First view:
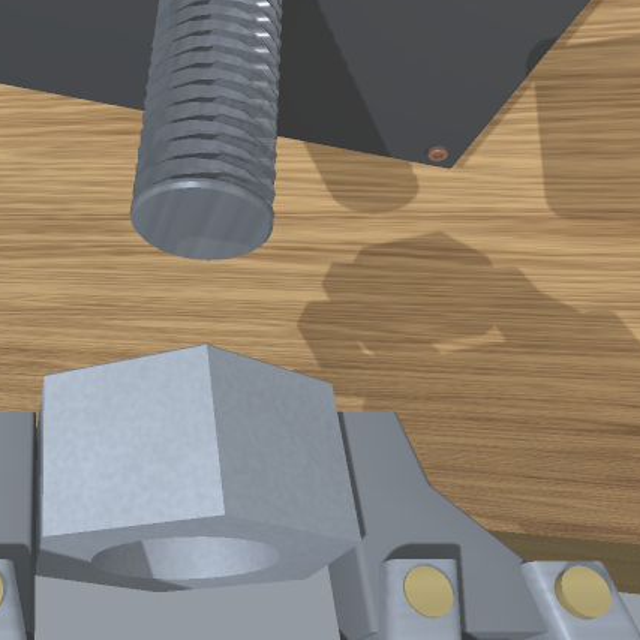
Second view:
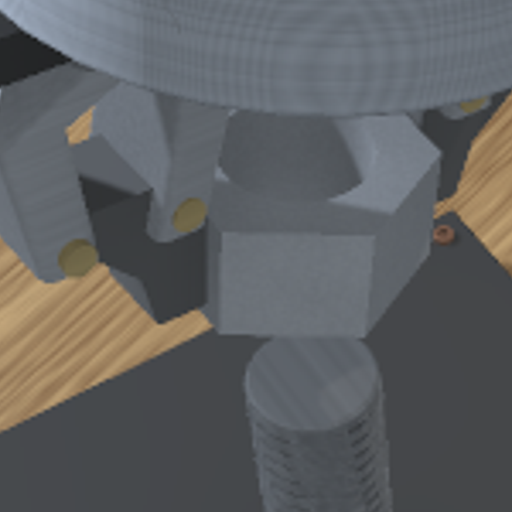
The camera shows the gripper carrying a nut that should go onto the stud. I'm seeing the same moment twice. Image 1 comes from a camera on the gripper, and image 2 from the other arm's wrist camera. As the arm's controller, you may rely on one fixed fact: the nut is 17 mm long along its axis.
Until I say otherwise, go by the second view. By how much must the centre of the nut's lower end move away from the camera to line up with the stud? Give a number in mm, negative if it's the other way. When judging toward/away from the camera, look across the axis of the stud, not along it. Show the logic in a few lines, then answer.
The second view: leading end at (289, 252), stud at (312, 375)
The first view: leading end at (174, 408), stud at (200, 226)
Let g be the gap along the axis, d the offset away from the second view's camera, and s the offset to the right in the second view
s ≈ -1.1 mm
In the second view it looks 16.2 mm out along the axis: 0.64 g + 0.77 d = 16.2
In the first view it looks 21.9 mm out along the axis: 0.84 g - 0.44 d + 0.31 s = 21.9
Solving: g = 26.1 mm, d = -0.7 mm
Answer: 0.7

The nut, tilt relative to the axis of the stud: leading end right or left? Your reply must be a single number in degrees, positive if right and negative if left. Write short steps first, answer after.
Leading end at (289, 252)
10 mm back along its center line: (292, 193)
If it were straight, that would be at (282, 198)
The difference has a component of 10.7 px right
At about 7.83 px/mm, that's 10.7 / 7.83 = 1.4 mm
Its tail end leans asin(1.4 / 10) = 8° that way, so its leading end points left
Answer: -8

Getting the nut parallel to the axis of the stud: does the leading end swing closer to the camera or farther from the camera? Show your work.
If it were straight, the nut would be seen about 43° from end-on
It's seen about 49° from end-on
Its tail end leans 49 - 43 = 6° farther from the camera, so its leading end points closer to the camera
Answer: farther

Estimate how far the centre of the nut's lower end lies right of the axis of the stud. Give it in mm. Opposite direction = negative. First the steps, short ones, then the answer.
Leading end at (289, 252), stud at (312, 375)
Gap along the axis ≈ 26.0 mm
Pushed straight on, it lands at (305, 379)
Its miss has a component of 7.5 px left
Scale that way ≈ 7.03 px/mm
Offset = 7.5 / 7.03 = 1.1 mm
Answer: -1.1
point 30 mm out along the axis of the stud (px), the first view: (181, 442)
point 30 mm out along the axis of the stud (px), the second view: (294, 227)
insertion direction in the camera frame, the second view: [0.07, 0.53, 0.85]
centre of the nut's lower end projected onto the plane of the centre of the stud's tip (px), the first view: (191, 224)
